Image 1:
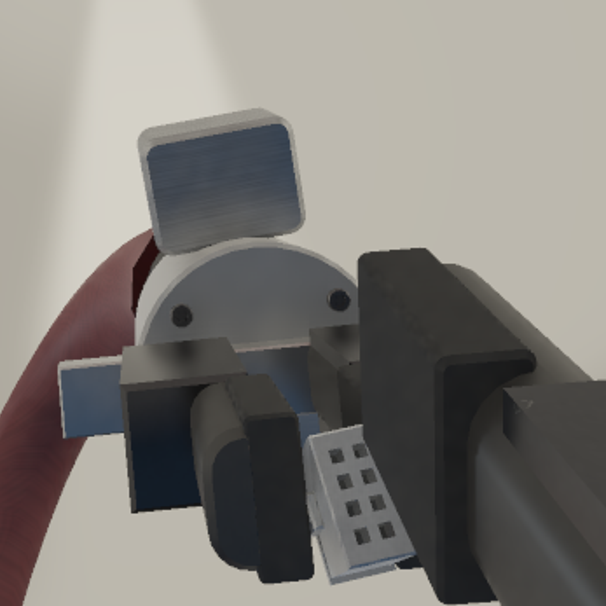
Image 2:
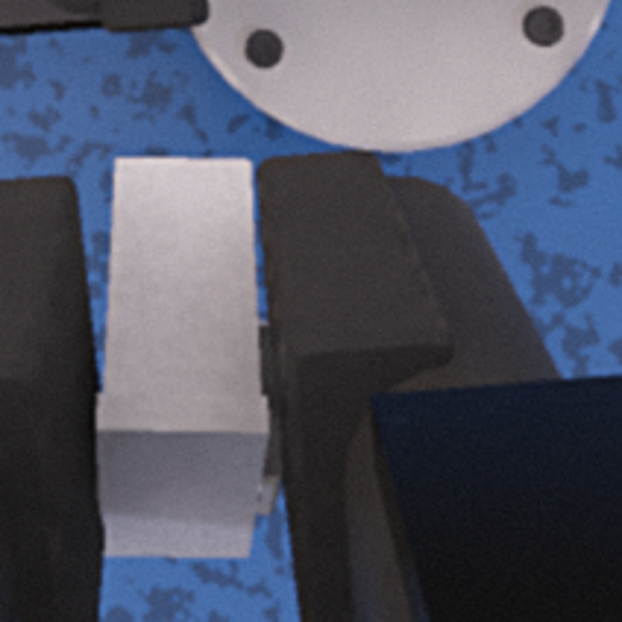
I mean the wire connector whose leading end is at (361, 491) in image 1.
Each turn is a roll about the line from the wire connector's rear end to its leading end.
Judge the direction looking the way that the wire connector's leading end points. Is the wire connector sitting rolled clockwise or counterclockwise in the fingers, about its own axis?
clockwise

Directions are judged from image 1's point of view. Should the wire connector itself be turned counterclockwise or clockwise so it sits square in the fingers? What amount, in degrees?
clockwise, 6.0°

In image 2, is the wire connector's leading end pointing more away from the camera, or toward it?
away

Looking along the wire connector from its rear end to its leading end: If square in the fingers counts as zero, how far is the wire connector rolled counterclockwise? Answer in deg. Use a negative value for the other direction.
-6.0
